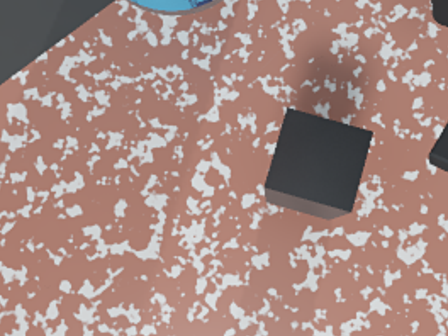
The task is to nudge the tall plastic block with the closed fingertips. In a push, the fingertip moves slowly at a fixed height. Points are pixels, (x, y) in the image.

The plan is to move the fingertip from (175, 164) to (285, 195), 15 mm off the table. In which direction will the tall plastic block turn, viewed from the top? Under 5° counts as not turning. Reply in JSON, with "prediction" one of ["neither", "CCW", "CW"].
{"prediction": "CCW"}
